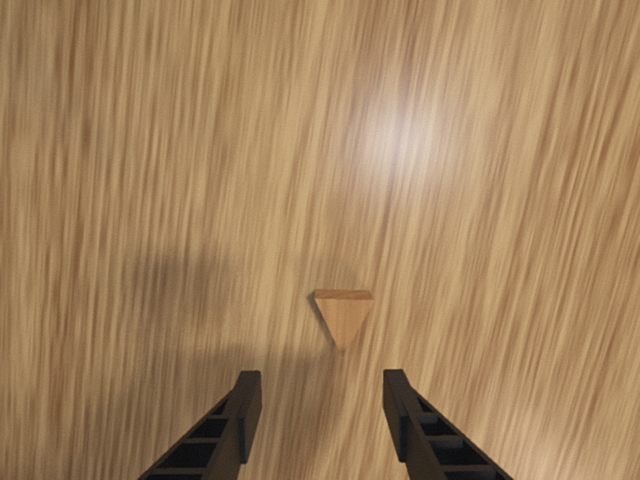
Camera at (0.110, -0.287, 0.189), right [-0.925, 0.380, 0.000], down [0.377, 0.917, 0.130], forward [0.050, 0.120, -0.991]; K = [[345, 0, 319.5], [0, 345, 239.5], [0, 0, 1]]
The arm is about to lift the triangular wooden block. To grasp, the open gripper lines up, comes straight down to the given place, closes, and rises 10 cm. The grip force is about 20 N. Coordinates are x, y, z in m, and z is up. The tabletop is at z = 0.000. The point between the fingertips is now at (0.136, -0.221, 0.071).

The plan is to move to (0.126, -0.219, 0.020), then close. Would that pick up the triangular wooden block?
No.

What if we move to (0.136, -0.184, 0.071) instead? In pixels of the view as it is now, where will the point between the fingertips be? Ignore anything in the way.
(358, 472)

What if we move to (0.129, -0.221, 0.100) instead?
(346, 437)

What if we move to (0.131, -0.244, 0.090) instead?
(309, 352)
